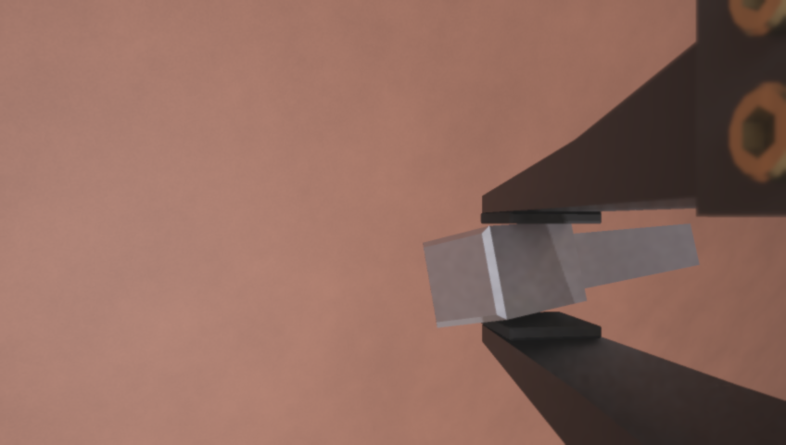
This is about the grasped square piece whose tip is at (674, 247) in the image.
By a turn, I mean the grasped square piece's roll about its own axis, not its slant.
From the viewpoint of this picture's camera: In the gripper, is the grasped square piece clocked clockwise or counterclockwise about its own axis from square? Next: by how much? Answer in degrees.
counterclockwise, 11.7 degrees

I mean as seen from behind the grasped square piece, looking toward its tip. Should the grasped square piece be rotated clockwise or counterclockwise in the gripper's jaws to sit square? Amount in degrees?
clockwise, 11.7 degrees

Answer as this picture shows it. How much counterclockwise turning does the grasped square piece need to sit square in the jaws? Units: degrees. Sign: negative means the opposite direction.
-11.7
